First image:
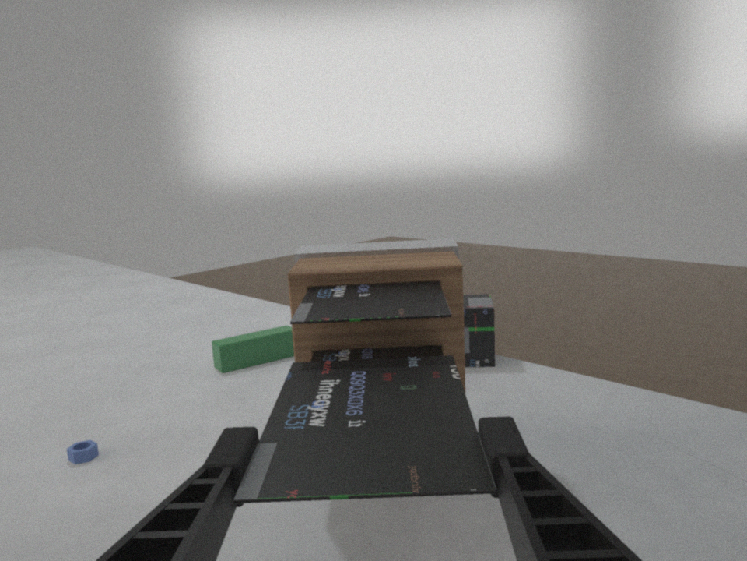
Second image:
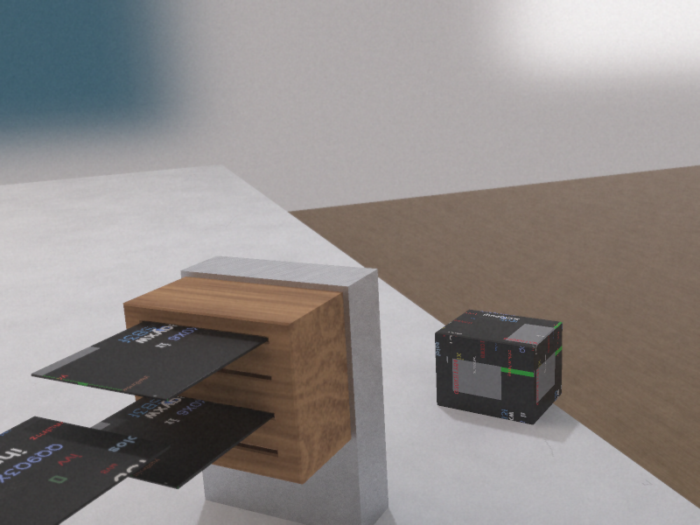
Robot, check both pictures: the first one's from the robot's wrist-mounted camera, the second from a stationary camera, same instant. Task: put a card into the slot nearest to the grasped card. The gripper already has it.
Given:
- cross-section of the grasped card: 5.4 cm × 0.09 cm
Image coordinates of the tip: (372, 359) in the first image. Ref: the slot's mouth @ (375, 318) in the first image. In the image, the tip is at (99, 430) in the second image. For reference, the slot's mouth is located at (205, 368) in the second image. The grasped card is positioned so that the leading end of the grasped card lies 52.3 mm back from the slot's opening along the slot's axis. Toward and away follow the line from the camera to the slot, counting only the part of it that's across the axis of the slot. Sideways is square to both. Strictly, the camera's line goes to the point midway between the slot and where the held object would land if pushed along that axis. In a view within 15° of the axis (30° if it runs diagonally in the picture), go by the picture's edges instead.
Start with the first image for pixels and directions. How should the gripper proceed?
It's lined up and straight, so guide it straight in.
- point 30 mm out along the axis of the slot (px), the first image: (374, 340)
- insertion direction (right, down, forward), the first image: [0.02, -0.20, 0.98]
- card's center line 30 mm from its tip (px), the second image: (21, 477)
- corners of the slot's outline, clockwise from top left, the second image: (146, 357), (268, 376), (268, 380), (147, 361)
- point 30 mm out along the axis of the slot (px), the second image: (149, 401)
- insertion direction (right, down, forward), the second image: [0.46, -0.25, 0.85]
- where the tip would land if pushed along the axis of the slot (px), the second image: (205, 368)
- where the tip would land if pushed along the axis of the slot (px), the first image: (375, 319)
